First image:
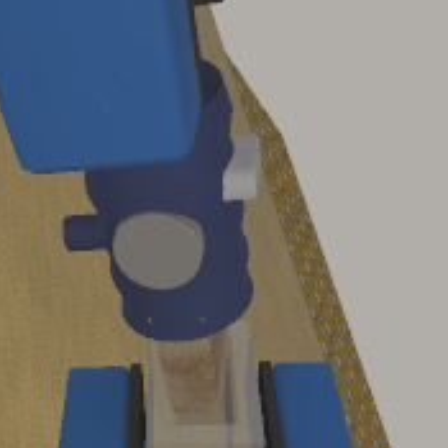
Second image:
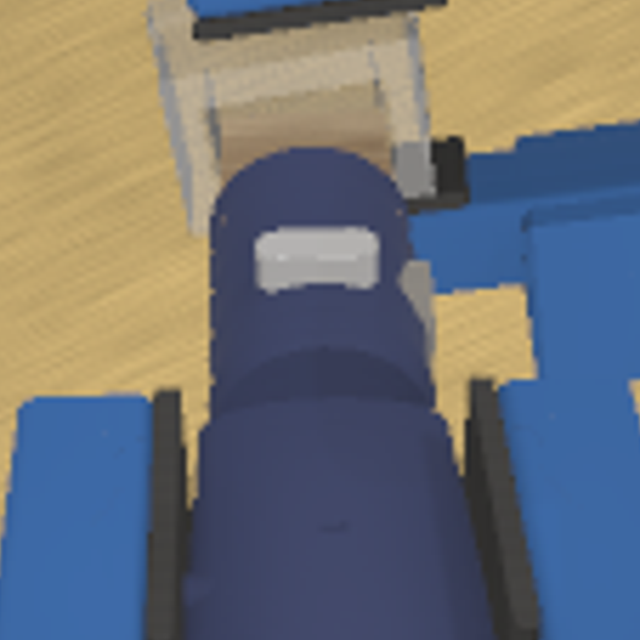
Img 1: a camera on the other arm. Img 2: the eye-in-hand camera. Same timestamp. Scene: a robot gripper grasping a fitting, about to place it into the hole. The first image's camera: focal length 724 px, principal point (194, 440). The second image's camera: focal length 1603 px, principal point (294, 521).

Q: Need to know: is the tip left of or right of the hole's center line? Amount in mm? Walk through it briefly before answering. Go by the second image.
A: Tip at (302, 142), hole at (300, 140)
Gap along the axis ≈ 0.8 mm
Pushed straight in, it lands at (302, 139)
Its miss has a component of 2.3 px right
Scale that way ≈ 9.56 px/mm
Offset = 2.3 / 9.56 = 0.2 mm
So: right, 0.2 mm
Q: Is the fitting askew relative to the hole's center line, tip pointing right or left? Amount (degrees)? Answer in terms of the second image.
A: right, 1 degree
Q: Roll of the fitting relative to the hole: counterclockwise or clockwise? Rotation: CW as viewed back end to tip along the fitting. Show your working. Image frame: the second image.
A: Across its tip, its midline runs from (226, 145) to (378, 139)
Matched to the hole, that would run from (227, 154) to (378, 130)
So it's rolled about 8° clockwise
So: clockwise
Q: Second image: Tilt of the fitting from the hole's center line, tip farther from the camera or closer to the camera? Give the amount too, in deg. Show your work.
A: Tip at (302, 142)
50 mm back along its center line: (326, 467)
If it were straight, that would be at (332, 387)
The difference has a component of 82.7 px farther from the camera
At about 10.53 px/mm, that's 82.7 / 10.53 = 7.9 mm
Its back end leans asin(7.9 / 50) = 9° that way, so its tip points closer to the camera
So: closer, 9 degrees
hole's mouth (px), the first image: (203, 378)
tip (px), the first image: (203, 375)
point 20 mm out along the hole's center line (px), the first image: (204, 278)
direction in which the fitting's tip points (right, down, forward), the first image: [0.15, 0.64, 0.75]
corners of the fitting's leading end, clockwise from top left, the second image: (224, 115), (379, 110), (378, 169), (227, 174)
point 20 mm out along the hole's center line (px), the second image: (309, 221)
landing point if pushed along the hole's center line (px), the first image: (203, 379)
